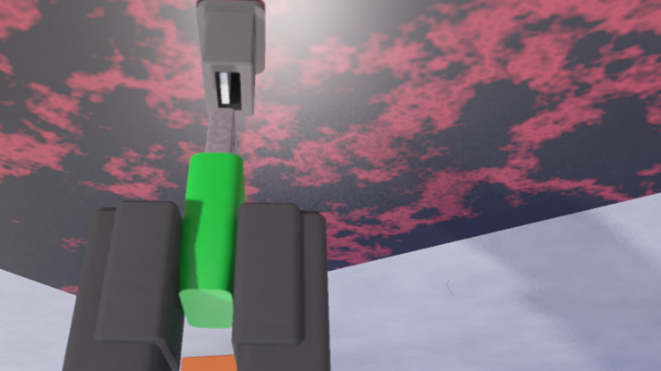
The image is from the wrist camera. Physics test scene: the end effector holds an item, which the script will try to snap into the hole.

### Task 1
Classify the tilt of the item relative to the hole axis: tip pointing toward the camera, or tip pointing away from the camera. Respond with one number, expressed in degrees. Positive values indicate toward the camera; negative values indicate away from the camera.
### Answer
-4
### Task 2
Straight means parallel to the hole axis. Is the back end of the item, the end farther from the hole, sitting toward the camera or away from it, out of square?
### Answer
Toward the camera
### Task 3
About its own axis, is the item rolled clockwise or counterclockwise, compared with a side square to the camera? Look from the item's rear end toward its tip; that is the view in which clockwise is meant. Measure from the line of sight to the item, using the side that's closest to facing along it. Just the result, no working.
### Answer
counterclockwise
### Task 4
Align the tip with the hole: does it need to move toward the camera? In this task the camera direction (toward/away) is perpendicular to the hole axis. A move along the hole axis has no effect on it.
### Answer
yes
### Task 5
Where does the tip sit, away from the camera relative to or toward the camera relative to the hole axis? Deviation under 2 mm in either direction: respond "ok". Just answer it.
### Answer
ok
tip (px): (224,127)
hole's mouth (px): (228,91)
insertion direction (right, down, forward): [0.02, -0.84, 0.54]
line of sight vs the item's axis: 52 deg
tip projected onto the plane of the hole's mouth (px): (226,95)
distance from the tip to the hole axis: 1.2 mm
